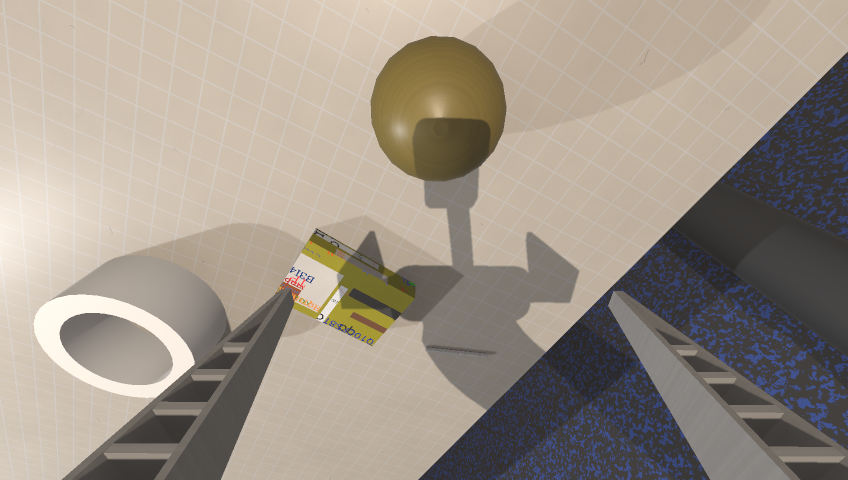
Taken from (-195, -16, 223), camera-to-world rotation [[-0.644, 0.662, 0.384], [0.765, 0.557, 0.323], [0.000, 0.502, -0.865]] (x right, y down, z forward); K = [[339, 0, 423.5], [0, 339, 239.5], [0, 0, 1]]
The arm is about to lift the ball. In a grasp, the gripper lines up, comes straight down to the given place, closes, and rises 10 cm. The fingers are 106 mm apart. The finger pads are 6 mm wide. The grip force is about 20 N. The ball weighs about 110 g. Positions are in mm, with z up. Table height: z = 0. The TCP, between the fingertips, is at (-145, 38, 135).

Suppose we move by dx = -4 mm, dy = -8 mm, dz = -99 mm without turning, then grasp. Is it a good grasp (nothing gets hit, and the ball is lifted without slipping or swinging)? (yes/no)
no

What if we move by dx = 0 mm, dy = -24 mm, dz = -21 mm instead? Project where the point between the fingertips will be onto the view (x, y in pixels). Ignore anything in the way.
(399, 227)

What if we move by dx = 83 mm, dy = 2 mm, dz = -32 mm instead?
(340, 355)

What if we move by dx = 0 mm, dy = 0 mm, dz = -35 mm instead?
(446, 244)

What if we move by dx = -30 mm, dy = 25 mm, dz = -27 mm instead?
(547, 238)

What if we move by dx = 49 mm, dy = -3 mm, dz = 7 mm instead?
(357, 384)

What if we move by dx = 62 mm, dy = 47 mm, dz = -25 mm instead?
(433, 383)

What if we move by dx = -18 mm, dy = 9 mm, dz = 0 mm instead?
(509, 278)

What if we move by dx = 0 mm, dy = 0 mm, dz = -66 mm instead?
(442, 211)
